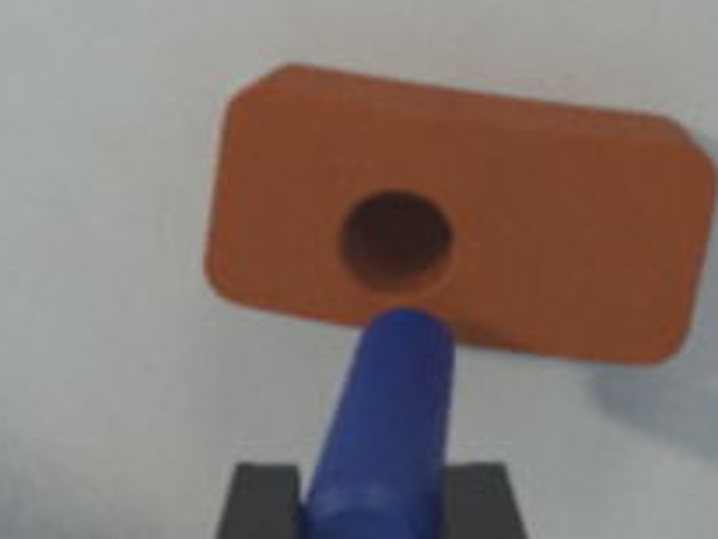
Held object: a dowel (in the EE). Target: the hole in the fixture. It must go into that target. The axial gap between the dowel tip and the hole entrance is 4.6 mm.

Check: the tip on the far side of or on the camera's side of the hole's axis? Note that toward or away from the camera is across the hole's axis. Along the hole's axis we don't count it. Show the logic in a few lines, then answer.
Tip at x=407, y=347, hole at x=397, y=246
Gap along the axis ≈ 4.6 mm
Pushed straight in, it lands at x=410, y=335
Its miss has a component of 84.0 px away from the camera
Scale that way ≈ 6.27 px/mm
Offset = 84.0 / 6.27 = 13.4 mm
Final answer: far side
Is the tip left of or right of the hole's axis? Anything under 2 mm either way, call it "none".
right
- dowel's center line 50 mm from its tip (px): x=368, y=524
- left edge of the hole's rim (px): x=342, y=232
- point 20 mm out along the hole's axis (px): x=383, y=290
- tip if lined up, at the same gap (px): x=394, y=255
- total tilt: 0°
